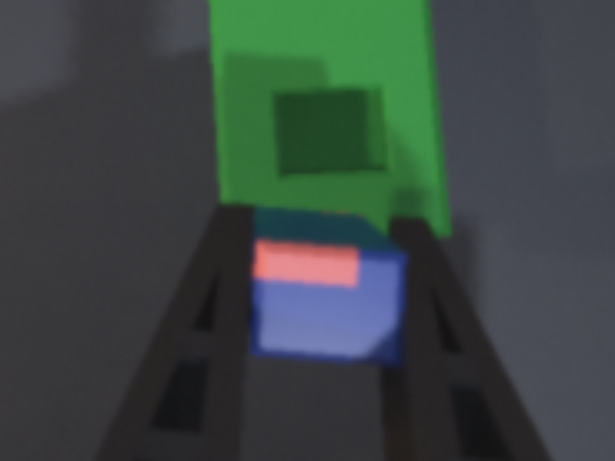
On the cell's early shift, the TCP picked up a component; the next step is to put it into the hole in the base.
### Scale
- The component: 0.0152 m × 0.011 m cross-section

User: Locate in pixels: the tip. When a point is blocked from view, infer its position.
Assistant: [304, 249]

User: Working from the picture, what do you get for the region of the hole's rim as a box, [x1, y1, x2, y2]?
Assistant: [276, 88, 389, 175]

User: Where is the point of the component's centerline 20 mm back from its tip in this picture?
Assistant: [313, 270]

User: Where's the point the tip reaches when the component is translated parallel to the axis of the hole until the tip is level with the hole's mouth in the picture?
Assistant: [301, 239]

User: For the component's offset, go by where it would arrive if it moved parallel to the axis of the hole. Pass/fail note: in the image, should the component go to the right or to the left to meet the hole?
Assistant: To the right

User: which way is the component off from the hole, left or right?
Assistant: left

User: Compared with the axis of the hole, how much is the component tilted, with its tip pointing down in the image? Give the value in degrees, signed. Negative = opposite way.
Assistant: 0

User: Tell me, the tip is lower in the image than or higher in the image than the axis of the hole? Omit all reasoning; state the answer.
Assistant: lower

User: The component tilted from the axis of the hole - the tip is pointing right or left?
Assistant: left

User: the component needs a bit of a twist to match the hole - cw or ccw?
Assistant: ccw

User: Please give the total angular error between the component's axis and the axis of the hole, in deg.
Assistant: 2
